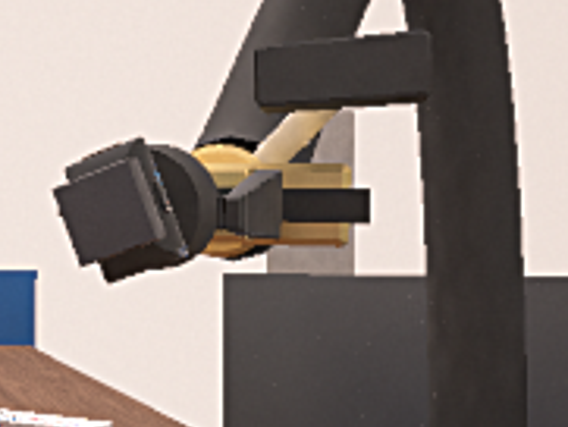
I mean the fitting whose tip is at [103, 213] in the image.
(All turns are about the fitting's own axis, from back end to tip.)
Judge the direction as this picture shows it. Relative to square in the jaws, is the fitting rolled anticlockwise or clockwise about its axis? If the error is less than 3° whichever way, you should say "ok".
anticlockwise
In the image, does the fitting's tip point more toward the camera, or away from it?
toward
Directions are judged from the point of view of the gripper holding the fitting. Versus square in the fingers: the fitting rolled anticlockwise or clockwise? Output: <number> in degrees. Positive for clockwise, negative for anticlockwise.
22
